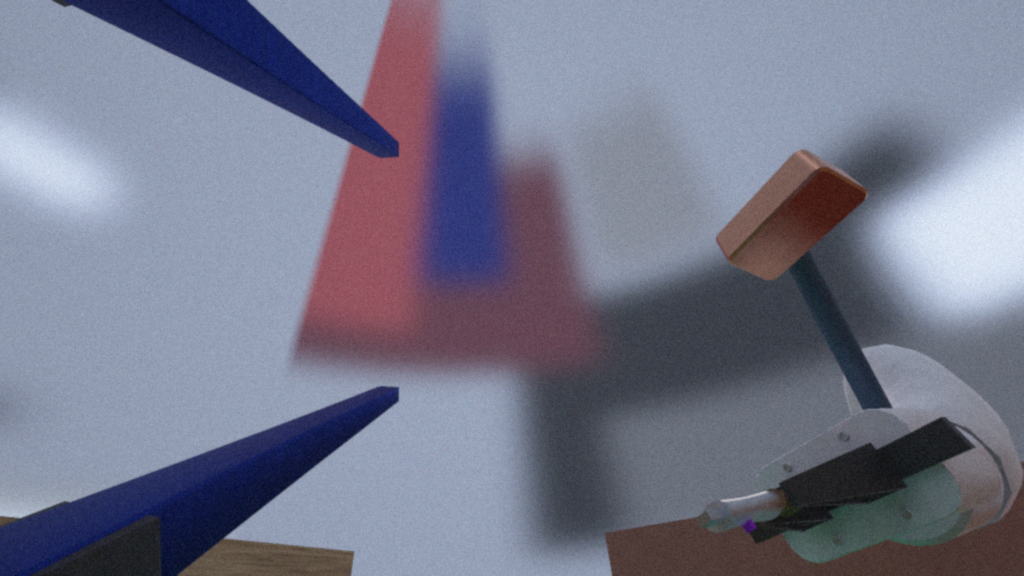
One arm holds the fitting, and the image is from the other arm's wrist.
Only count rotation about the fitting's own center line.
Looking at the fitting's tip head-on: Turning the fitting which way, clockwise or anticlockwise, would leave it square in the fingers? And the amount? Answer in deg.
Clockwise, 6 degrees
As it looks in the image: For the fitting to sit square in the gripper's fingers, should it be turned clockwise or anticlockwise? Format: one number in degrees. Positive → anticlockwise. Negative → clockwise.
-6
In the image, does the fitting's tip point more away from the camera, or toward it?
Toward
